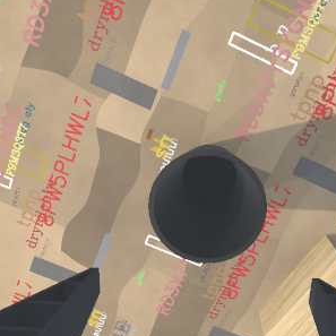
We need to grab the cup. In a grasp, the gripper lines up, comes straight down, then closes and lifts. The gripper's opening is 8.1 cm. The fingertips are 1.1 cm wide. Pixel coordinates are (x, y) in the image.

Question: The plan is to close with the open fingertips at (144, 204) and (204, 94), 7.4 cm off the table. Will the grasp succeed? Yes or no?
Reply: No
